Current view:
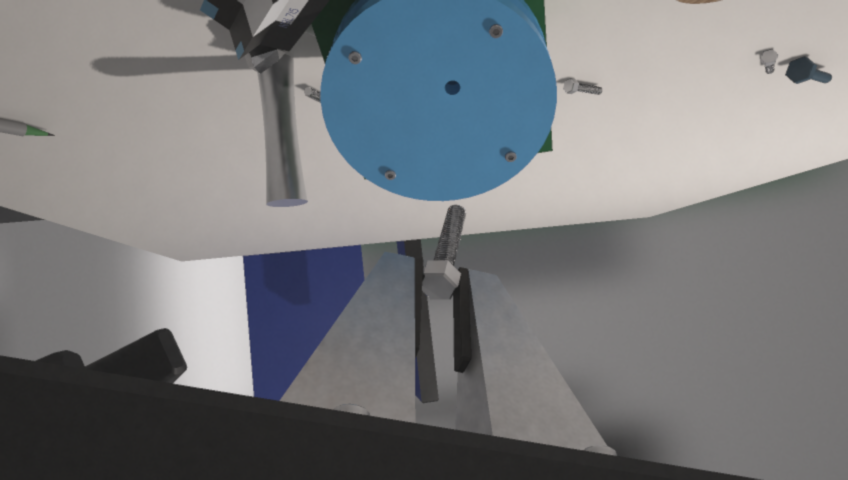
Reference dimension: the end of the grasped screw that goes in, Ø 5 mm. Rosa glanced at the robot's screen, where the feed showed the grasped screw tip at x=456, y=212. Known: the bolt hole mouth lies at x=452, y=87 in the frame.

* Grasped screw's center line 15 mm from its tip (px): x=446, y=249
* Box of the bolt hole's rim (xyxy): [444, 80, 460, 95]
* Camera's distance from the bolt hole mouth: 19.3 cm
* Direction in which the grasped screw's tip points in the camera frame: [0.20, -0.62, 0.76]
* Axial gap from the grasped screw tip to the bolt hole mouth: 64.8 mm
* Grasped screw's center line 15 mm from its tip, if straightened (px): x=457, y=253
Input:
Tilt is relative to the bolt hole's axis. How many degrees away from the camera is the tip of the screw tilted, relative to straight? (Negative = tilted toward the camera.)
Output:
4°
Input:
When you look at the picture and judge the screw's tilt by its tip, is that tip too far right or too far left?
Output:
The tip is too far right.
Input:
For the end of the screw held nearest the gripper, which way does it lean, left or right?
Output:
left
